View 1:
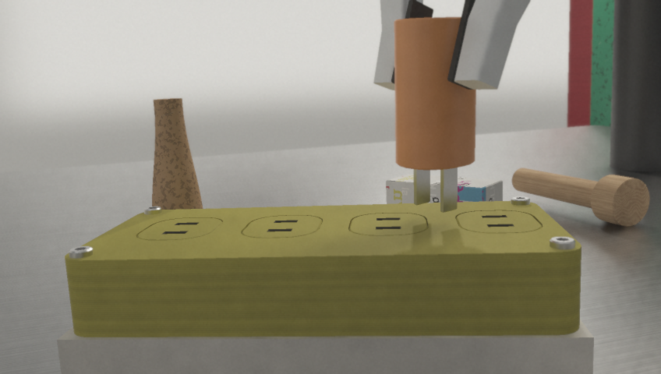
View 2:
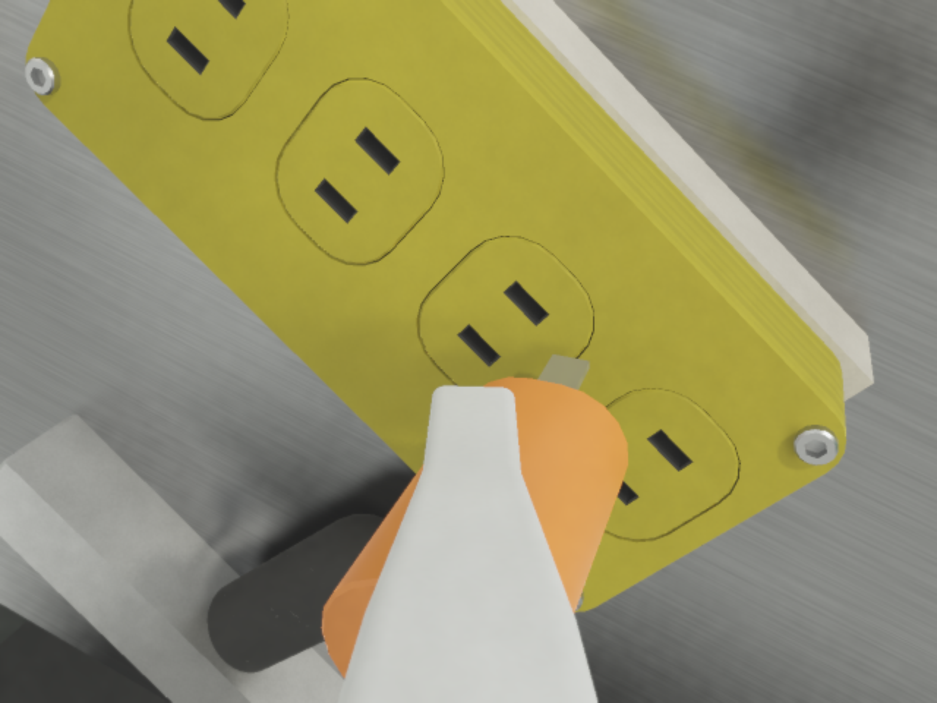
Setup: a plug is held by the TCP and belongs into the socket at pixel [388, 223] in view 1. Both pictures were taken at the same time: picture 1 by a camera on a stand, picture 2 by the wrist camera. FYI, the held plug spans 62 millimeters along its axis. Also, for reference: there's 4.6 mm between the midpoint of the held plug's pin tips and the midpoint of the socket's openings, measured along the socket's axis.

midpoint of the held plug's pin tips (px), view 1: (435, 207)
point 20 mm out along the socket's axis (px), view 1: (386, 164)
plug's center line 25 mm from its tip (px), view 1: (435, 133)
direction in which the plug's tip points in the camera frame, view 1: [0.03, 0.97, 0.23]
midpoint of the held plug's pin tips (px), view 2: (569, 392)
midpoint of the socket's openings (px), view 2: (502, 325)
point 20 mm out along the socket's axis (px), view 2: (463, 375)
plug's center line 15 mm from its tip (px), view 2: (543, 440)
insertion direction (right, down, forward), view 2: [0.34, -0.42, 0.84]
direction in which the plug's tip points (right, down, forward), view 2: [0.36, -0.46, 0.81]
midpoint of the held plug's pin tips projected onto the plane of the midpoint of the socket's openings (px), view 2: (575, 380)
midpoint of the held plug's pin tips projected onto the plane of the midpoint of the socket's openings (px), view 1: (435, 220)
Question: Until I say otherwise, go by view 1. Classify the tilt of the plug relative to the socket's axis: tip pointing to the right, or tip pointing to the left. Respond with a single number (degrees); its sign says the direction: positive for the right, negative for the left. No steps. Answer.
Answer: -1
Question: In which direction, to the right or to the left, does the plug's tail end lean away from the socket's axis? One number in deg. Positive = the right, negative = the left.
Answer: 1
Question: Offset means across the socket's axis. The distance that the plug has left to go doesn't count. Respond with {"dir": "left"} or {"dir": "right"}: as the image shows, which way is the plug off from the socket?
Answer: {"dir": "right"}
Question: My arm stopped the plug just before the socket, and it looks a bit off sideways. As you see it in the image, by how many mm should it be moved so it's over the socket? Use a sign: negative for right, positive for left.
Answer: +16 mm
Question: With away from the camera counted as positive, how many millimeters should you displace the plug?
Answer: -3 mm
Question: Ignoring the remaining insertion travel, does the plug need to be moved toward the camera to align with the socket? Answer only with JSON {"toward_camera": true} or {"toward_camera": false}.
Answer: {"toward_camera": true}
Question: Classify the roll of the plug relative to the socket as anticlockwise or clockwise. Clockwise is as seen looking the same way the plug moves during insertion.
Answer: anticlockwise
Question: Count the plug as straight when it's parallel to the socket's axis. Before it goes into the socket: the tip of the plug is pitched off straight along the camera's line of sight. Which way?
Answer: Away from the lens
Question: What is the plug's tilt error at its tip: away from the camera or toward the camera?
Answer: The tip is off by 3° away from the camera.
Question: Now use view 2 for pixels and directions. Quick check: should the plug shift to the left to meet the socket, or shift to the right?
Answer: It should shift to the left.
